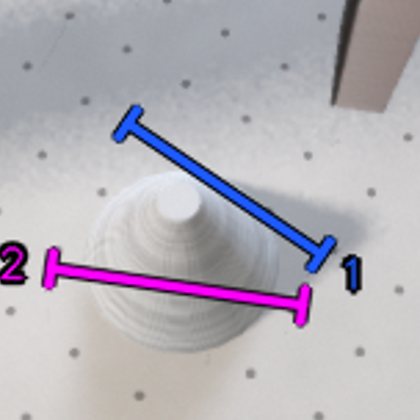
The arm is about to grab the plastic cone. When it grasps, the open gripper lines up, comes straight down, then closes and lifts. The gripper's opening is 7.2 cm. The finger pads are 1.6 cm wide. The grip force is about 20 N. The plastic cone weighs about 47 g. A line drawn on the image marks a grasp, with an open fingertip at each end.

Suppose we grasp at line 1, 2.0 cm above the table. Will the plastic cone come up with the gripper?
No
